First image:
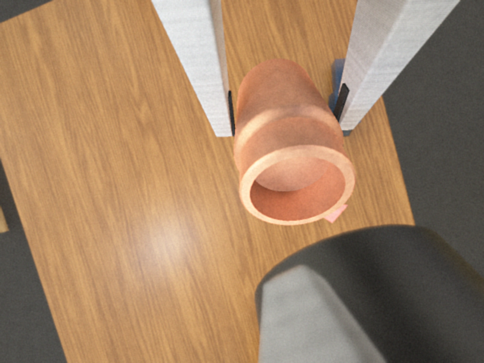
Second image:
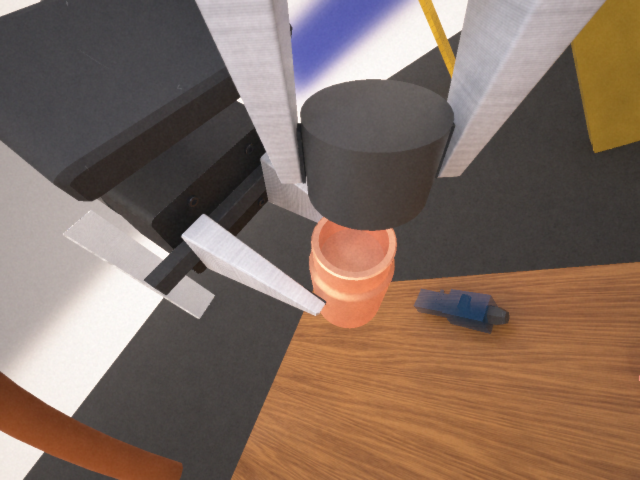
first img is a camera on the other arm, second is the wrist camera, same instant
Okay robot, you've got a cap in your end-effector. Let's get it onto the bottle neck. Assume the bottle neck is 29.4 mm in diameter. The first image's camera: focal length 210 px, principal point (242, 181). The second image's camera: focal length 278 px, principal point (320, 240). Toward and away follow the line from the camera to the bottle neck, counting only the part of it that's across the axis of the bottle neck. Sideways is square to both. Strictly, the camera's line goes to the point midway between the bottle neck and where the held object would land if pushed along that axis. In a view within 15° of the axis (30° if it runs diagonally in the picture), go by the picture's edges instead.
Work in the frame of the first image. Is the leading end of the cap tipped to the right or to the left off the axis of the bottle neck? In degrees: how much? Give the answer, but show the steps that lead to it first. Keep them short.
Leading end at (344, 282)
10 mm back along its center line: (377, 351)
If it were straight, that would be at (366, 352)
The difference has a component of 11.5 px to the right
At about 7.45 px/mm, that's 11.5 / 7.45 = 1.5 mm
Its rear end leans asin(1.5 / 10) = 9° that way, so its leading end points to the left
Final answer: 9 degrees left
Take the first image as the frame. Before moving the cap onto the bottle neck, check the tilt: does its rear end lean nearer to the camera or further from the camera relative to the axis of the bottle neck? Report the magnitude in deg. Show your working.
If it were straight, the cap would be seen about 71° from end-on
It's seen about 70° from end-on
Its rear end leans 71 - 70 = 1° nearer to the camera, so its leading end points further from the camera
Final answer: 1 degree nearer
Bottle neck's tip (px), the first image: (296, 193)
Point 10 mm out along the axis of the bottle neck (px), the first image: (303, 226)
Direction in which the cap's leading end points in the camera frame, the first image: [-0.12, -0.63, 0.77]
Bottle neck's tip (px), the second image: (353, 239)
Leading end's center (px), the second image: (366, 187)
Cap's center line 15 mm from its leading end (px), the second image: (371, 138)
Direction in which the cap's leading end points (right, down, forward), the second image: [0.04, 0.63, 0.77]
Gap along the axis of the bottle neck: 22.0 mm
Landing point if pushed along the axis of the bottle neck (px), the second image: (360, 229)
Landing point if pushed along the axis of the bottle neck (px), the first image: (315, 193)
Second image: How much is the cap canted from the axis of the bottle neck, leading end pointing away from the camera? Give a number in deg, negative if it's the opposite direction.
-9
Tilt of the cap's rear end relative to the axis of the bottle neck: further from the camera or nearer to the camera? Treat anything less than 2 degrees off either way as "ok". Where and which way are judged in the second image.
Further
